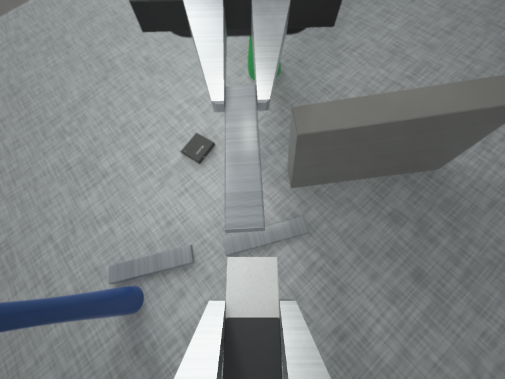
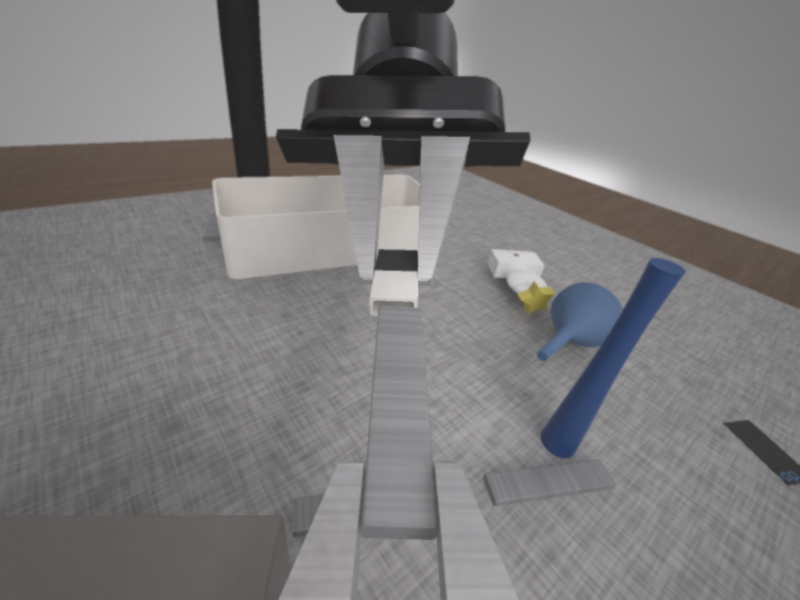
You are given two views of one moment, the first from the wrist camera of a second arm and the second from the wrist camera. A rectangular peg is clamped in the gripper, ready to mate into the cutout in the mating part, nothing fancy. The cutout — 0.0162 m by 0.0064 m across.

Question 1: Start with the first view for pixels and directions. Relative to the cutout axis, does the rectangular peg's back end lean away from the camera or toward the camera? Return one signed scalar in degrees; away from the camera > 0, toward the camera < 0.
0.0

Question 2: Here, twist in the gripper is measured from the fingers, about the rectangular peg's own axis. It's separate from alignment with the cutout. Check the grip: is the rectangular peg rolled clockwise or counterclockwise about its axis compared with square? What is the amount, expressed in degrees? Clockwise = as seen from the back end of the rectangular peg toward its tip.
Clockwise, 3.8 deg

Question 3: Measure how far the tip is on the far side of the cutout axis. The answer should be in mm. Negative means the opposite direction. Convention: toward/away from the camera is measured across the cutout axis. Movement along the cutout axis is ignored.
-5.1
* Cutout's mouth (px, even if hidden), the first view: (252, 258)
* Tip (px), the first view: (245, 230)
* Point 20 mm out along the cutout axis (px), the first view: (252, 209)
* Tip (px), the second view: (399, 313)
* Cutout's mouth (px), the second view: (393, 307)
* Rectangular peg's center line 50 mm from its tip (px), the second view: (399, 436)
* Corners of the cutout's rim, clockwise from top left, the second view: (372, 300), (414, 301), (413, 314), (373, 313)
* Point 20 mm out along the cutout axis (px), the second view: (390, 342)
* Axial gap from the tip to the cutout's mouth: 9.9 mm
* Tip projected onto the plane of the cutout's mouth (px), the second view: (400, 297)
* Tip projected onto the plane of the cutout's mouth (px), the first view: (244, 256)
